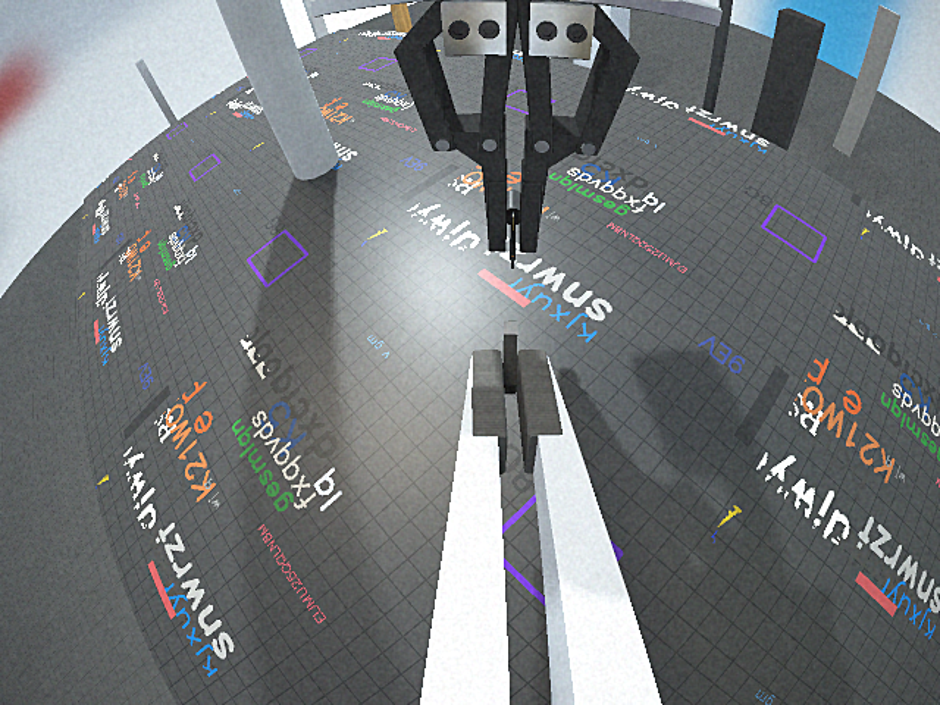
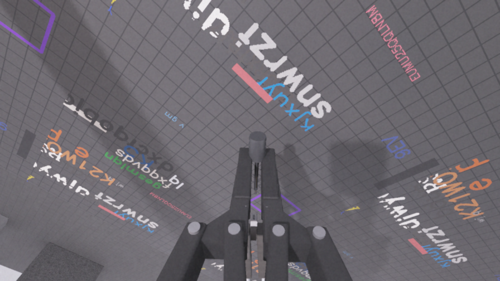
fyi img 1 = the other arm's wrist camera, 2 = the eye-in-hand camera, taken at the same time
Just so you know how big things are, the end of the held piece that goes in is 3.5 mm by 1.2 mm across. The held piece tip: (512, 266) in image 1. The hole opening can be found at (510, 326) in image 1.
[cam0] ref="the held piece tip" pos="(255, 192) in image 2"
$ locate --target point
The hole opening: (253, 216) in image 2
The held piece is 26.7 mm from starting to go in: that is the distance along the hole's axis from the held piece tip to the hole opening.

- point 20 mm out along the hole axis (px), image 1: (511, 281)
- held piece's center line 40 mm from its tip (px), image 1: (513, 200)
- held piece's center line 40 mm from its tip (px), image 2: (257, 139)
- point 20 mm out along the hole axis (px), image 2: (254, 197)
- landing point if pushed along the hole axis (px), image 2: (254, 218)
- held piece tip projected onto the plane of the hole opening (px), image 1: (511, 324)

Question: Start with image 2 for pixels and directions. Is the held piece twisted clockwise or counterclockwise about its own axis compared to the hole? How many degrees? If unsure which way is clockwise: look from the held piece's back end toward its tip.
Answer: Unclear from this view: somewhere between 26° clockwise and 27° counterclockwise. I'd look again from closer, or from another side.

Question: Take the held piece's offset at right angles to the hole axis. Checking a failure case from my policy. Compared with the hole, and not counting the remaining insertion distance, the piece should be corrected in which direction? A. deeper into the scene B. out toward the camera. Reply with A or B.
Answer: A

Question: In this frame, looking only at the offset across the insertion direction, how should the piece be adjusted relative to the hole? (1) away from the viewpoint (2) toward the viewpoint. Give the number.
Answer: 1

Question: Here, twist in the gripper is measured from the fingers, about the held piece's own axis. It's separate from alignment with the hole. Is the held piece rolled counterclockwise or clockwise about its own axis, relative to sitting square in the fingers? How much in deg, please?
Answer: Hard to tell from this view: probably between 38° clockwise and 15° counterclockwise. I'd look again from closer, or from another side.

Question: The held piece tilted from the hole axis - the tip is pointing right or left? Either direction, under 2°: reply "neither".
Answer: neither
